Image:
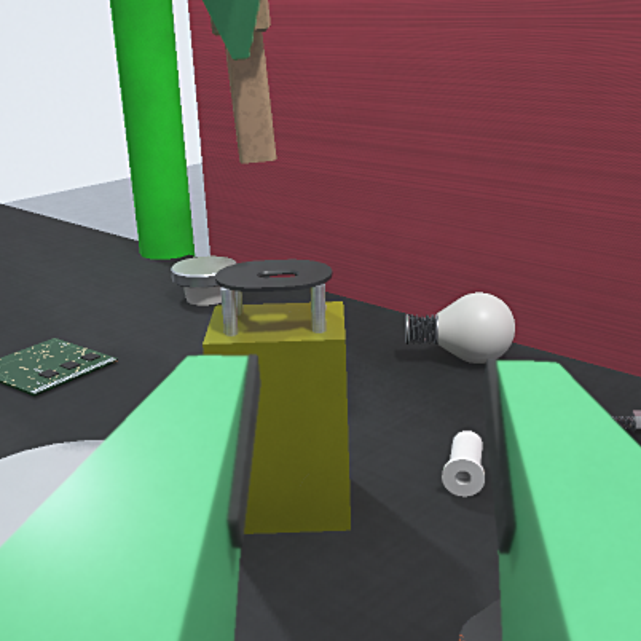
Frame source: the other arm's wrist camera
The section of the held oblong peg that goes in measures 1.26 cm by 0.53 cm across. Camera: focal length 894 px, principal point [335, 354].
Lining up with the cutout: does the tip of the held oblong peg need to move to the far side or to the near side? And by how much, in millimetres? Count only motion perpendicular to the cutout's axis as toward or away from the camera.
Far side, 2.7 mm

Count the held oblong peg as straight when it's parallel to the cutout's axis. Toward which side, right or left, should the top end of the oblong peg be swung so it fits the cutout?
right

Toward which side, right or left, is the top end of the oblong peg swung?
left

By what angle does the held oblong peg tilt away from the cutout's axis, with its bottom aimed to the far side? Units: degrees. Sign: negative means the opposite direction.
0

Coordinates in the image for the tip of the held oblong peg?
[258, 160]

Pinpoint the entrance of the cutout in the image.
[278, 274]

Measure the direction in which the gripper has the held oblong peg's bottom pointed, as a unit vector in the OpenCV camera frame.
[0.09, 0.91, 0.40]

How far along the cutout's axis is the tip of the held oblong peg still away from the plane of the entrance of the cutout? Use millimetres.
41.4 mm

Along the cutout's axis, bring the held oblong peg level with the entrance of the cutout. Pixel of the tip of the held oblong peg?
[265, 276]

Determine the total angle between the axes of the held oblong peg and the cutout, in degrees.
3°
